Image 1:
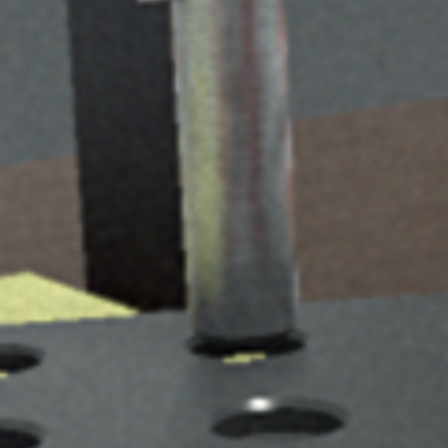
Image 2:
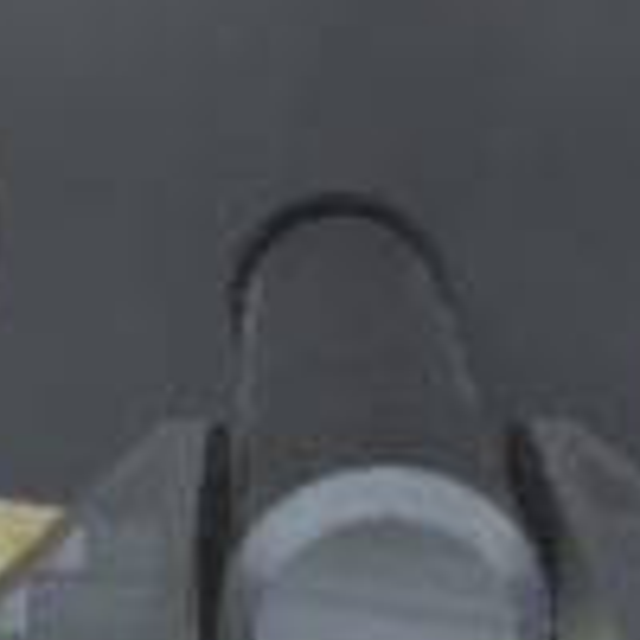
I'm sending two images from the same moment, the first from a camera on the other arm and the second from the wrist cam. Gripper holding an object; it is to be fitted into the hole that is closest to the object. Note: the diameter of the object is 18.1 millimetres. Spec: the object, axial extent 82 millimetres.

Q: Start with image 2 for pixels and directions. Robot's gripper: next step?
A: It's lined up and straight, so guide it straight in.
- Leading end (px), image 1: [245, 334]
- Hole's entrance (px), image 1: [247, 342]
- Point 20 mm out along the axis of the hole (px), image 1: [240, 223]
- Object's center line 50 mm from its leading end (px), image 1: [229, 33]
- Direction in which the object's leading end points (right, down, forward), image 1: [0.06, 0.98, 0.17]
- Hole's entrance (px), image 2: [338, 301]
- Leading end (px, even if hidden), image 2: [341, 305]
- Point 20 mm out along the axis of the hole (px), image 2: [345, 353]
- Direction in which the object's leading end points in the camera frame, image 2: [0.00, -0.13, 0.99]
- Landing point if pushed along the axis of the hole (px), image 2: [340, 302]
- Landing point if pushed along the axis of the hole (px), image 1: [246, 342]
